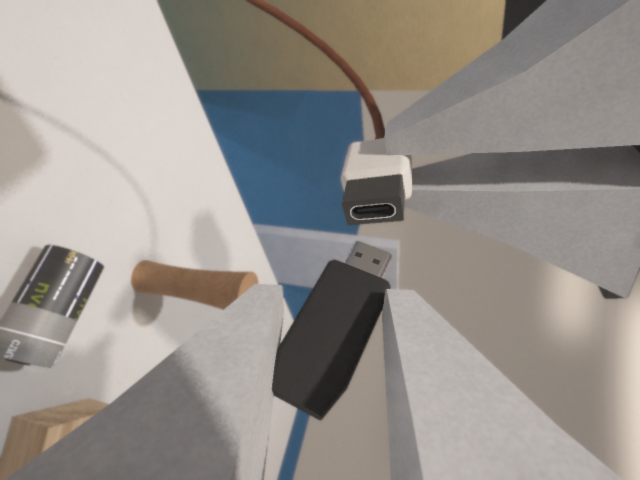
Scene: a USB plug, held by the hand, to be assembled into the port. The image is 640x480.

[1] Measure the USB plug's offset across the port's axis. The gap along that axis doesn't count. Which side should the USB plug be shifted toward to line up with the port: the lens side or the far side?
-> the lens side

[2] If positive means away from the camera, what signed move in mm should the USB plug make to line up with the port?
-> -3.4 mm

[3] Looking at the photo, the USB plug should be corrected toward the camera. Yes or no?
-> Yes

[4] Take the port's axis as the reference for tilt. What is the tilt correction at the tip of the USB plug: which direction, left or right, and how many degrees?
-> Left, 16°

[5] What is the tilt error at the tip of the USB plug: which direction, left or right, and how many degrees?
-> Right, 16°

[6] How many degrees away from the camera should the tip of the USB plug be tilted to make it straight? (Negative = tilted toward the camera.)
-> 10°

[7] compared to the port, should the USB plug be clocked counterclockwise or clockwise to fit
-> counterclockwise

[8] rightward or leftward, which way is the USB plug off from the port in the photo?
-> rightward

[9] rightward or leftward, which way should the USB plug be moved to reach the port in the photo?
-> leftward
